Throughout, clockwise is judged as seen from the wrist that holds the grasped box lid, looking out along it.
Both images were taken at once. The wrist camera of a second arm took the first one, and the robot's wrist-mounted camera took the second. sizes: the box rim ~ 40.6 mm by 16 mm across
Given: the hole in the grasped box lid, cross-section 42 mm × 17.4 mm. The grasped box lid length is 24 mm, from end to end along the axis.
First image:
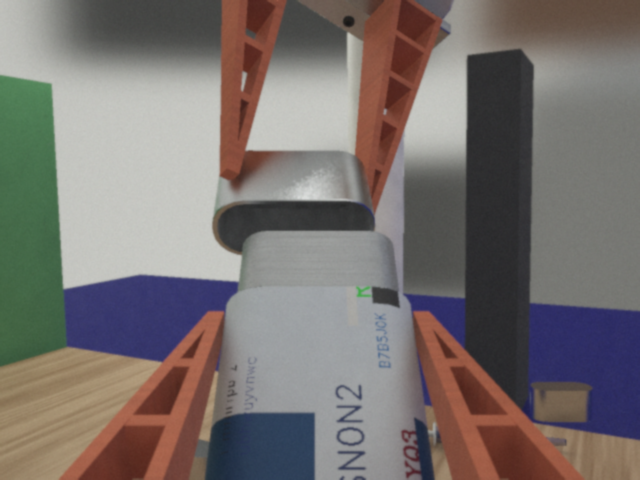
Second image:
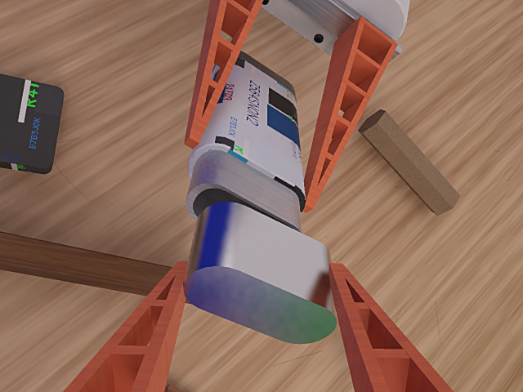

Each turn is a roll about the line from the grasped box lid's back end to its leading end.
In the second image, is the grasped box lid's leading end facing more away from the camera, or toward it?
Away
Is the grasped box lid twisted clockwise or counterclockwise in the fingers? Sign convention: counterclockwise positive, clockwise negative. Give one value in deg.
-31.4
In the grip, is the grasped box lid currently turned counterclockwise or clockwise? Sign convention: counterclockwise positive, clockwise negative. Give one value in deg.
-31.4
